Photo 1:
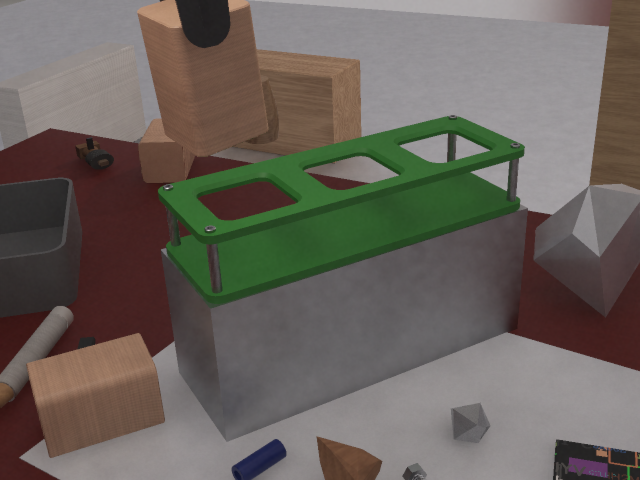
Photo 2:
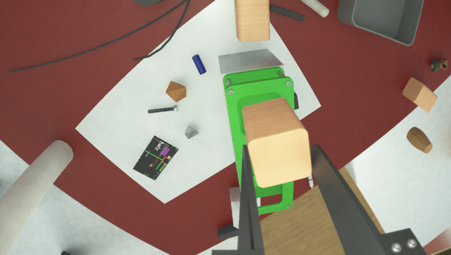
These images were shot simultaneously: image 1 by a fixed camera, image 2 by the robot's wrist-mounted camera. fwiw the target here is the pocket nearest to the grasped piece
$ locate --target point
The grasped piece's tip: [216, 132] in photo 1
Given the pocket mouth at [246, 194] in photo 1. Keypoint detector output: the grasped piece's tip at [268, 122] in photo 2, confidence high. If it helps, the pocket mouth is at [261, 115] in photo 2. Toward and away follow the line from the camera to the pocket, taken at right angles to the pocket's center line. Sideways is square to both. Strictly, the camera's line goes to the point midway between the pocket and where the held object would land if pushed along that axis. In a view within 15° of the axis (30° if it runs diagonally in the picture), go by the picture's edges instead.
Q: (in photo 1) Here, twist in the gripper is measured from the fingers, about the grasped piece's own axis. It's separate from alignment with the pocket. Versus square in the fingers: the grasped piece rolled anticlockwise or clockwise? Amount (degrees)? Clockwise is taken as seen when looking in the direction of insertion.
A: 15 deg anticlockwise

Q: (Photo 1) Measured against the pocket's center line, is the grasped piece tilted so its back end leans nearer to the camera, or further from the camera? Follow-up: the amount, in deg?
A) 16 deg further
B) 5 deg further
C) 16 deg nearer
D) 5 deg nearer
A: D

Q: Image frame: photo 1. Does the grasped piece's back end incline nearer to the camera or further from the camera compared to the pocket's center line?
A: Nearer

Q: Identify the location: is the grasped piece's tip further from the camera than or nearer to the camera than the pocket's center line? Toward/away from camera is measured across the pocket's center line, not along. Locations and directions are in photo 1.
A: Nearer

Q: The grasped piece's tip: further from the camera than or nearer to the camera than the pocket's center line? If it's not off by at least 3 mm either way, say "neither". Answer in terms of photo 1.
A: Nearer

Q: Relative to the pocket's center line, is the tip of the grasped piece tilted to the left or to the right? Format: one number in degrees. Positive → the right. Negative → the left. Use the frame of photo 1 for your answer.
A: 4

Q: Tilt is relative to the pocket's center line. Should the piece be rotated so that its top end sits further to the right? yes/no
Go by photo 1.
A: yes

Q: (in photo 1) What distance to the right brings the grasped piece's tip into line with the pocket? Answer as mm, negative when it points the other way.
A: 10.9

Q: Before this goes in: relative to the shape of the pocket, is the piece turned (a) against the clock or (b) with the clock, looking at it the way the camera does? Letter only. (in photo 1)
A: a
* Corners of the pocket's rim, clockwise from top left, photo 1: [191, 190], [265, 171], [302, 199], [224, 220]
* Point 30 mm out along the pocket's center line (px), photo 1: [240, 136]
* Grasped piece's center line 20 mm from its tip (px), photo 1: [208, 91]
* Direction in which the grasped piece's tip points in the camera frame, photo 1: [0.10, 0.83, 0.55]
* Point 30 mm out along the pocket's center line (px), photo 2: [267, 131]
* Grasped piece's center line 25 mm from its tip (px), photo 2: [273, 136]
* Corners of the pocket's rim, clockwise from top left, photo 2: [238, 99], [280, 93], [281, 129], [243, 135]
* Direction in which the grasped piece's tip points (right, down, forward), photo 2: [0.00, -0.44, 0.90]
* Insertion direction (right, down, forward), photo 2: [-0.07, -0.52, 0.85]
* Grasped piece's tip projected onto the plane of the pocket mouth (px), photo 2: [260, 104]
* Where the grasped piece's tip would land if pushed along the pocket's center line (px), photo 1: [223, 200]
